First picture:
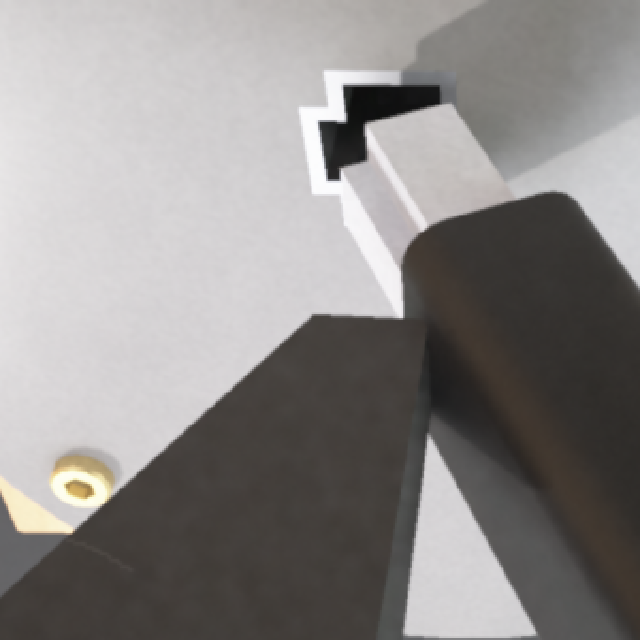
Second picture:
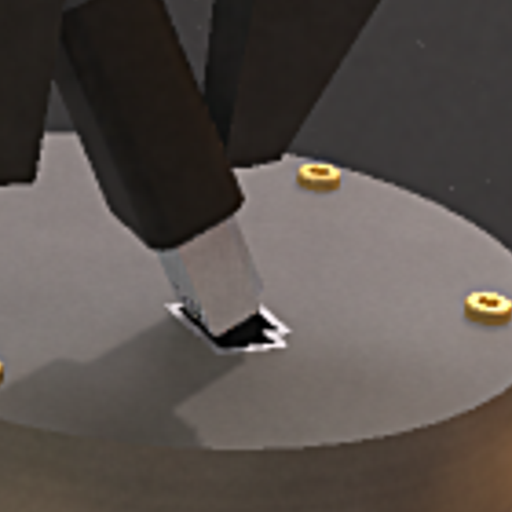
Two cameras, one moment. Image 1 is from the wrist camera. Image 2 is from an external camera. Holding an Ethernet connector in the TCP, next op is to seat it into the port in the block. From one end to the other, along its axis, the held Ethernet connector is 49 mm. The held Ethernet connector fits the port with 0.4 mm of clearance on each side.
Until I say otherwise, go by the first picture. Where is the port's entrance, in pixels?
x=397, y=152
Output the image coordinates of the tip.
x=410, y=174
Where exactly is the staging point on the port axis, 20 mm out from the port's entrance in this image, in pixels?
x=368, y=332
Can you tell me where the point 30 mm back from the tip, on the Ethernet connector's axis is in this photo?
x=582, y=450
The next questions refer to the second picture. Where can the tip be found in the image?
x=218, y=305
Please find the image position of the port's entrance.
x=225, y=325
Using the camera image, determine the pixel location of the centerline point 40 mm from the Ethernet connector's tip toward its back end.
x=105, y=34
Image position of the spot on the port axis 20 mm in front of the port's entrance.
x=240, y=172
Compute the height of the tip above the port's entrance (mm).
2.7 mm
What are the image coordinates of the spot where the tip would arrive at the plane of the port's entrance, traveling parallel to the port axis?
x=216, y=326
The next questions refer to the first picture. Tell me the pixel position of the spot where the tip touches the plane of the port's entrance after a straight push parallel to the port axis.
x=413, y=152
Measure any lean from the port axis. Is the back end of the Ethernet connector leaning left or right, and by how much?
Right, 26°
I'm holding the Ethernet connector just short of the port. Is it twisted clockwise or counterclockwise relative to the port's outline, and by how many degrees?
Clockwise, 2 degrees.
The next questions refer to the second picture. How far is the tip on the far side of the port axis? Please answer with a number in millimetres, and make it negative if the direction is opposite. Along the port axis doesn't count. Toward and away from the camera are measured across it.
-0.6
